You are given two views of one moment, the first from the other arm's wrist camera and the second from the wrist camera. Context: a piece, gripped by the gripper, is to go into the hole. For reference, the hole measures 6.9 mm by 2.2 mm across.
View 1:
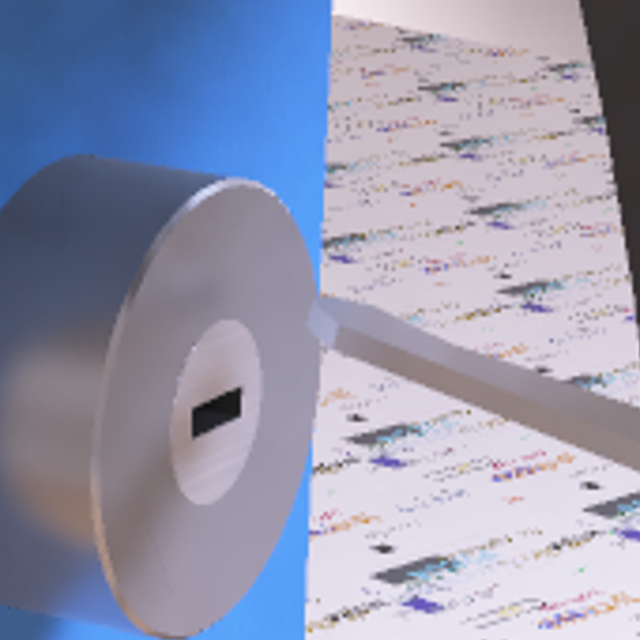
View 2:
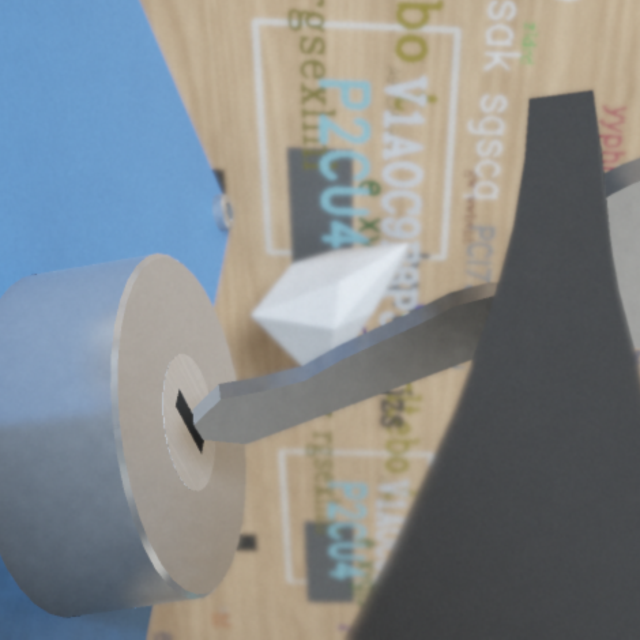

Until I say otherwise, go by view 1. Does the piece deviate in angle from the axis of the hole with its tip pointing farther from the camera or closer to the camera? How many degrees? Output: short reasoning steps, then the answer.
If it were straight, the piece would be seen about 64° from end-on
It's seen about 71° from end-on
Its tail end leans 71 - 64 = 7° farther from the camera, so its tip points closer to the camera
So: Closer, 7°
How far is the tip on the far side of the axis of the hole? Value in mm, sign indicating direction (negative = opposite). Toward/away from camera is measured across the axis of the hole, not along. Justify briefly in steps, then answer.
View 1: tip at [315, 310], hole at [216, 412]
View 2: tip at [198, 424], hole at [190, 421]
Let g be the gap along the axis, d the offset away from view 1's camera, and s the offset downward in view 1
s ≈ -7.8 mm
In view 1 it looks 5.3 mm out along the axis: 0.89 g + 0.46 d + 0.01 s = 5.3
In view 2 it looks 0.3 mm across the axis (down is positive): -0.87 d - 0.49 s = 0.3
Solving: g = 4.0 mm, d = 4.0 mm
So: +4.0
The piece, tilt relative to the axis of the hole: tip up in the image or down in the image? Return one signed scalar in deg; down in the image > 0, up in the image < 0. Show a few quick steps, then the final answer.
Tip at [315, 310]
20 mm back along its center line: [584, 417]
If it were straight, that would be at [589, 357]
The difference has a component of 59.9 px down in the image
At about 15.4 px/mm, that's 59.9 / 15.4 = 3.9 mm
Its tail end leans asin(3.9 / 20) = 11° that way, so its tip points up in the image
So: -11
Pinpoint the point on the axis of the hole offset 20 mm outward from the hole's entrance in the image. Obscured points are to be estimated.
[488, 462]
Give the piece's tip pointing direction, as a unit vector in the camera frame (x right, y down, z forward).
[-0.88, -0.37, 0.28]
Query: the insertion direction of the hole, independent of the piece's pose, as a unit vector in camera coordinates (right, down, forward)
[-0.89, -0.18, 0.42]
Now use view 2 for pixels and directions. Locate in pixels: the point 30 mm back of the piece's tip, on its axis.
[534, 299]
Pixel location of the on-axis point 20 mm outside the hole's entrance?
[404, 388]
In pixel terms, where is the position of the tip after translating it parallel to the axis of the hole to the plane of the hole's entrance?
[152, 431]
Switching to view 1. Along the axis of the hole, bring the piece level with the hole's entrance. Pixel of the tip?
[263, 301]
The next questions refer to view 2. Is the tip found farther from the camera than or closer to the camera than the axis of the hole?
Closer
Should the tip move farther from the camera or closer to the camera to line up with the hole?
Farther
